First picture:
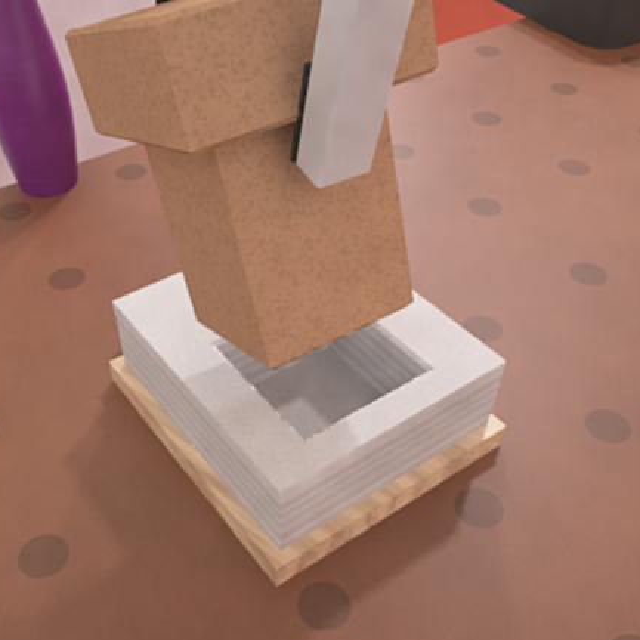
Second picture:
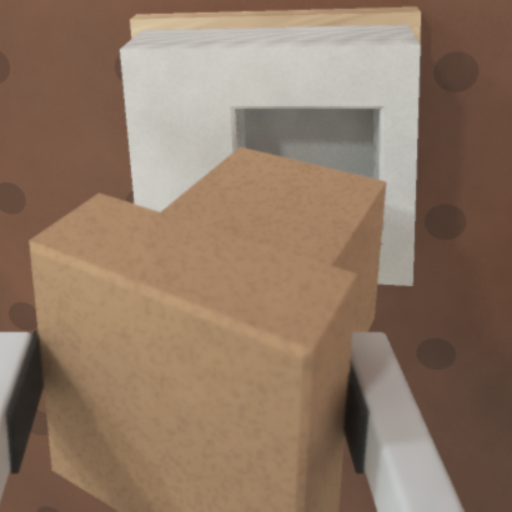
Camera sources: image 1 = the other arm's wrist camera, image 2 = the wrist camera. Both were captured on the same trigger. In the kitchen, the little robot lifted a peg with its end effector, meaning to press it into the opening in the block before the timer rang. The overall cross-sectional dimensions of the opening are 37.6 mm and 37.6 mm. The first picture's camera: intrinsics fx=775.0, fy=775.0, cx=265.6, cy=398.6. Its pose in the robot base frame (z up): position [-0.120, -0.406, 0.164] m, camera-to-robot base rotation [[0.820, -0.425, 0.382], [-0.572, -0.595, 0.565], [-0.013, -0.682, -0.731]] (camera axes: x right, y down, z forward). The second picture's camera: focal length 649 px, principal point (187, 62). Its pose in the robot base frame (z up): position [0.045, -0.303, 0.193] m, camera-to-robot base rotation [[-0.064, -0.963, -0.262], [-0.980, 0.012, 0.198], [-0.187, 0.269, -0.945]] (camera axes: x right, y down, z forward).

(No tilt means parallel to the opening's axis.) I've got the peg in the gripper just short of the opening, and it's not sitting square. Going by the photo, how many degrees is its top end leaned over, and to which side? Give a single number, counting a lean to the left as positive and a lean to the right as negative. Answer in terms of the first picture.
13°

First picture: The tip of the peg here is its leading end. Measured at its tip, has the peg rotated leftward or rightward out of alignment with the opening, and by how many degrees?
Rightward, 13°

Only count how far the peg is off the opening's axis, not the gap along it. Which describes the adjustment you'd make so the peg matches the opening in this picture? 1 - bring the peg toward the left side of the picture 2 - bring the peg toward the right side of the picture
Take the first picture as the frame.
2

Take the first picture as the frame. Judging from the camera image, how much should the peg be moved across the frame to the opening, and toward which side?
5 mm toward the right

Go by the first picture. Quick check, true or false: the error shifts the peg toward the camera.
True

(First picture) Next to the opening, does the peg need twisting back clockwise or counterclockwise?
counterclockwise

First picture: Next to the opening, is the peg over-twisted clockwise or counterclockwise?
clockwise

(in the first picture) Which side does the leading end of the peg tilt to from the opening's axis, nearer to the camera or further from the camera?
nearer
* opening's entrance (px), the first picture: (320, 356)
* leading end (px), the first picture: (300, 316)
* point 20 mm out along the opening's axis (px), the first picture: (323, 292)
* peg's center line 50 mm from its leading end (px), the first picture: (250, 88)
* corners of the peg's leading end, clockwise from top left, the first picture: (204, 324), (322, 273), (406, 307), (273, 369)
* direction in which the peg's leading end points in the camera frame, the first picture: [0.22, 0.84, 0.49]
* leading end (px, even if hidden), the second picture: (307, 228)
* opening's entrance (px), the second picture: (307, 175)
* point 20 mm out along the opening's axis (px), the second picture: (306, 212)
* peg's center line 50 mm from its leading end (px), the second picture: (207, 356)
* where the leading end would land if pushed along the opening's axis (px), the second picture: (308, 197)
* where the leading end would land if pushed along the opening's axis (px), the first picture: (299, 367)

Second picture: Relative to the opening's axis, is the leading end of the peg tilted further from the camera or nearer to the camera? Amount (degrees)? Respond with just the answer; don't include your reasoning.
nearer, 1°

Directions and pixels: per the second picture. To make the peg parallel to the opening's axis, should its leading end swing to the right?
no
